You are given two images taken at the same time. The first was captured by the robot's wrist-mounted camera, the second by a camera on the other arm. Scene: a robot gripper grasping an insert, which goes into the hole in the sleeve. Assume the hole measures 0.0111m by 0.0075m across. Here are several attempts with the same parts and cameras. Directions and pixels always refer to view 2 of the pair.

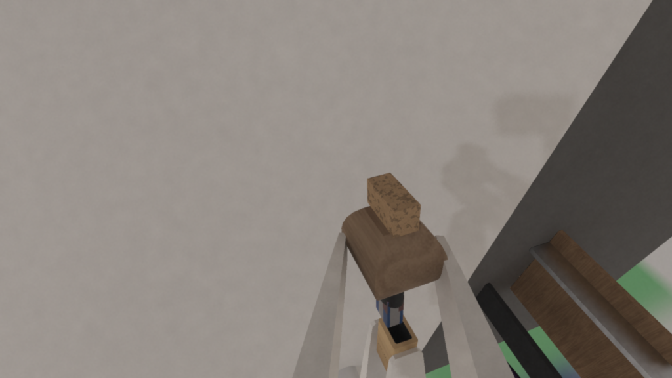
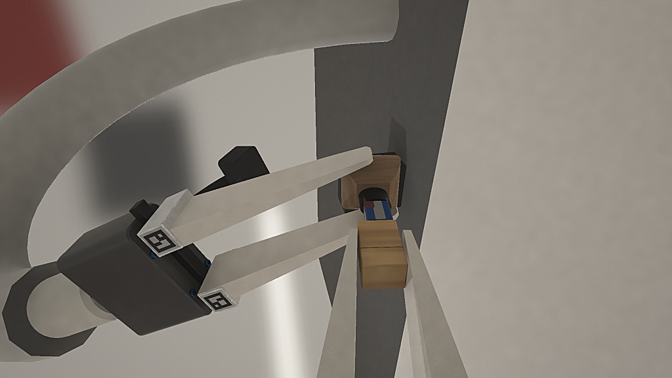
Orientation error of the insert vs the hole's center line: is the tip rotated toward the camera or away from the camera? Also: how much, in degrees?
toward, 3°
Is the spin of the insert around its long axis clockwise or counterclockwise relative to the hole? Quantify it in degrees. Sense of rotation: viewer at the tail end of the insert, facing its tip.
0°
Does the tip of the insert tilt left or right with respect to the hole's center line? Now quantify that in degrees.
right, 1°
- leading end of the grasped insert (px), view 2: (379, 225)
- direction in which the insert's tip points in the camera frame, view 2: [0.00, 0.49, -0.87]

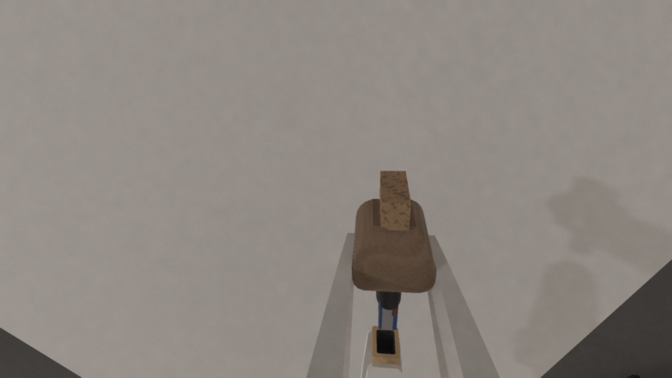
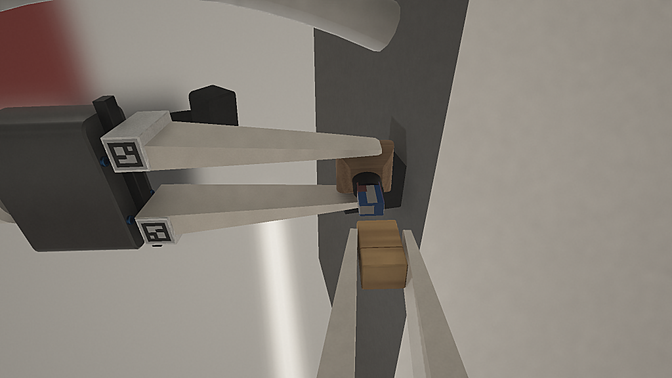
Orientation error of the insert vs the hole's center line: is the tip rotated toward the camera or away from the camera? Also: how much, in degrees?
0°
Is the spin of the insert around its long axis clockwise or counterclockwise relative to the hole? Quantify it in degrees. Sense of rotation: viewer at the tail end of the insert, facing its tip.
0°
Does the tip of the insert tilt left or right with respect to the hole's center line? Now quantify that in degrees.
0°
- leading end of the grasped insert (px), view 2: (371, 209)
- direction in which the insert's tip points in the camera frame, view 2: [0.00, 0.53, -0.85]

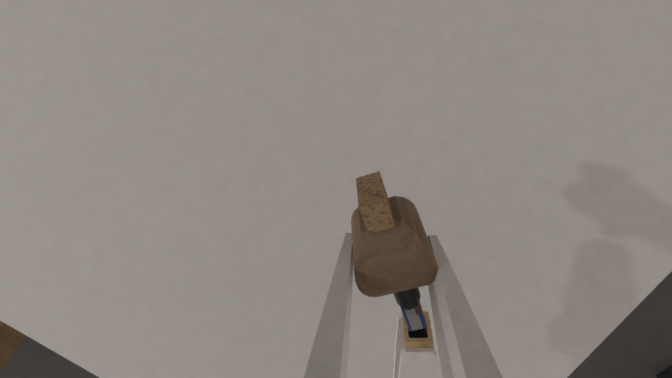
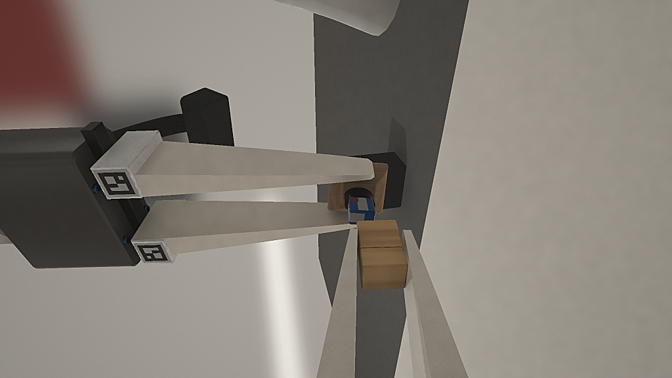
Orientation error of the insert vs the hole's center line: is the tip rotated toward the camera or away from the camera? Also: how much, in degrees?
toward, 12°
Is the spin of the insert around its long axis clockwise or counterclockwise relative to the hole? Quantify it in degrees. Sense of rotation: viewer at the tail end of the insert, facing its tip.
counterclockwise, 5°
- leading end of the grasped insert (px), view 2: (362, 217)
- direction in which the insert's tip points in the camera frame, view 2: [-0.02, 0.34, -0.94]
